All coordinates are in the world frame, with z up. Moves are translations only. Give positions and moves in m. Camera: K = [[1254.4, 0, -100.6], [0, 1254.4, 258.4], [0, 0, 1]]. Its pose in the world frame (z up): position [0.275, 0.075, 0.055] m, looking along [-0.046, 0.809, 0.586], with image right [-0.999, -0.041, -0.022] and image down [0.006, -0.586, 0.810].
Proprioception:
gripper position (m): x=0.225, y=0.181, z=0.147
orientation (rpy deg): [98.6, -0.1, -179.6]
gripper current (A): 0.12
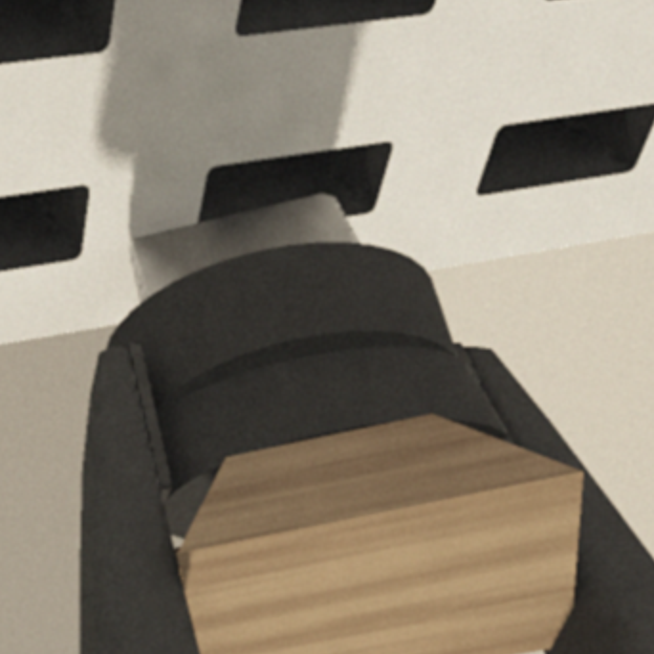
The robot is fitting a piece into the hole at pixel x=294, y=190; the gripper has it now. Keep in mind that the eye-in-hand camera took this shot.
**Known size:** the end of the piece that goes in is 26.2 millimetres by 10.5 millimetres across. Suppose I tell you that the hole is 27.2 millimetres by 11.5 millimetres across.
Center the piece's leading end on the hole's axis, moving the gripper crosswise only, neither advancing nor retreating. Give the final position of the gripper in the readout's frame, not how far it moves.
x=0.215, y=0.183, z=0.142
